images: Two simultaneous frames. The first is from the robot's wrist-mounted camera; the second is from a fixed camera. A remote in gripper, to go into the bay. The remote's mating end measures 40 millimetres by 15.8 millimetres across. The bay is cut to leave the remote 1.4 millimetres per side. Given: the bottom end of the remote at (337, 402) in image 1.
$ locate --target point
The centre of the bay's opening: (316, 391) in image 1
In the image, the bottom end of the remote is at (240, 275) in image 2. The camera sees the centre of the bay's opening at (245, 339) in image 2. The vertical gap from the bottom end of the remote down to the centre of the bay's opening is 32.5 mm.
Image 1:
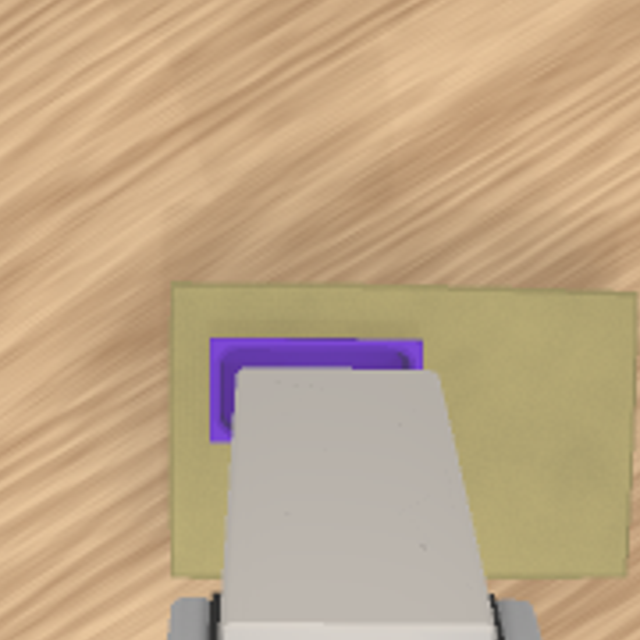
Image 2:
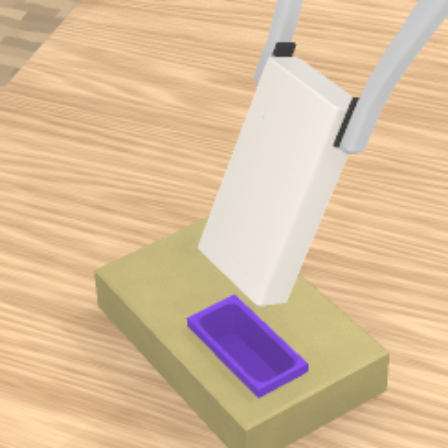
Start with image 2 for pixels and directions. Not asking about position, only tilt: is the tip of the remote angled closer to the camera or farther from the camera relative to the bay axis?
closer

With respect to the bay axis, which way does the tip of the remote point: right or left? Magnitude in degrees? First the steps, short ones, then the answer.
Tip at (240, 275)
50 mm back along its center line: (285, 161)
If it were straight, that would be at (239, 171)
The difference has a component of 47.6 px right
At about 2.83 px/mm, that's 47.6 / 2.83 = 16.8 mm
Its tail end leans asin(16.8 / 50) = 20° that way, so its tip points left
Answer: left, 20 degrees

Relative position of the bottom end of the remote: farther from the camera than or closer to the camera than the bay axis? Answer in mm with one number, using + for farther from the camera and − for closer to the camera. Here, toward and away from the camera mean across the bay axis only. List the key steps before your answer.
Tip at (240, 275), bay at (245, 339)
Gap along the axis ≈ 32.5 mm
Pushed straight in, it lands at (241, 335)
Its miss has a component of 3.6 px farther from the camera
Scale that way ≈ 1.82 px/mm
Offset = 3.6 / 1.82 = 2.0 mm
Answer: +2.0
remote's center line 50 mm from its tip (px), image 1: (348, 544)
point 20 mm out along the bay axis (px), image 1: (321, 398)
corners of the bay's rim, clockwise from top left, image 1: (220, 349), (411, 351), (410, 433), (220, 432)
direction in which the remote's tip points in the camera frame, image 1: [-0.01, -0.53, 0.85]
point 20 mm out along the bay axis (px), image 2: (245, 302)
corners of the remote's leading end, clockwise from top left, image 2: (197, 248), (225, 245), (286, 303), (257, 306)
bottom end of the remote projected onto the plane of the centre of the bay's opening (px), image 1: (327, 391)
